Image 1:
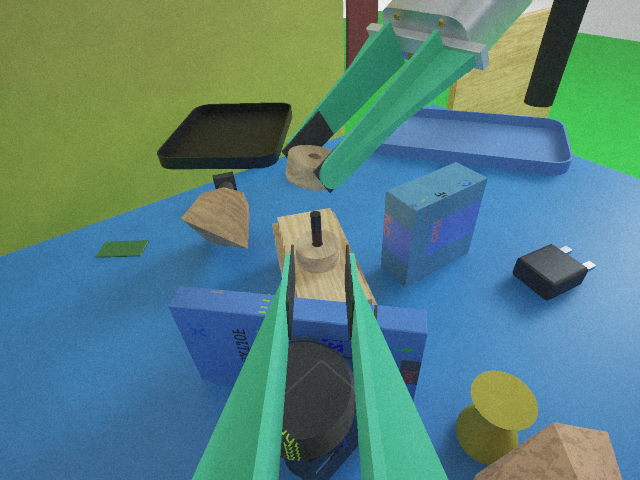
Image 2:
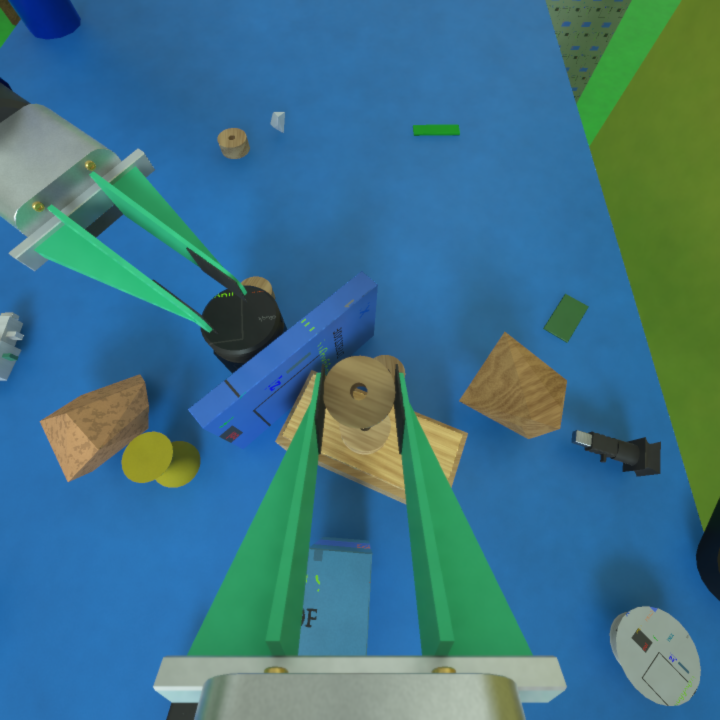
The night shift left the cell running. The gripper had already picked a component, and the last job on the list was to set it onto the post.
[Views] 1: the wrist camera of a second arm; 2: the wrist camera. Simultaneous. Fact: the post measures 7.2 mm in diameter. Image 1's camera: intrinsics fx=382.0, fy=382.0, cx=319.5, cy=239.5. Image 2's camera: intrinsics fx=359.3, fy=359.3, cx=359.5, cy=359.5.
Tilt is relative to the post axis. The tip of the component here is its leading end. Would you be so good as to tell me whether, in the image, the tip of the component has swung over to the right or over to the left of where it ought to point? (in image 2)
It has swung 4° over to the right.

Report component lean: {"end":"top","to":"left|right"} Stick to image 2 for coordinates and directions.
{"end":"top","to":"left"}

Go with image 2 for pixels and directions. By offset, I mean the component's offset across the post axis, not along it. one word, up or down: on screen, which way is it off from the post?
up

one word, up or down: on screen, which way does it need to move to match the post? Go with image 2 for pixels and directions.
down

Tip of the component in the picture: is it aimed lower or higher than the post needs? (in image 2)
higher

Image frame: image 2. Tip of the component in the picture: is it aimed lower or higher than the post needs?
higher
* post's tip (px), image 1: (315, 213)
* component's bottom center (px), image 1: (311, 177)
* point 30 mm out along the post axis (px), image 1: (312, 174)
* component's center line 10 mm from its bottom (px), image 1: (314, 162)
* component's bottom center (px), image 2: (361, 394)
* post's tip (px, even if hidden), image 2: (365, 414)
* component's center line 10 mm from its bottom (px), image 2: (359, 392)
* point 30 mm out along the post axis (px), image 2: (366, 399)
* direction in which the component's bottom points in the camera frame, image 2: [0.08, 0.18, 0.98]
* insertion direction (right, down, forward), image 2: [0.00, 0.38, 0.92]
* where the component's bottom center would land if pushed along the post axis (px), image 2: (360, 410)
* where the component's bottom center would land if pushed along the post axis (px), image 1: (314, 217)

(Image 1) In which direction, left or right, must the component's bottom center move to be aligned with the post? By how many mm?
right, 0.6 mm
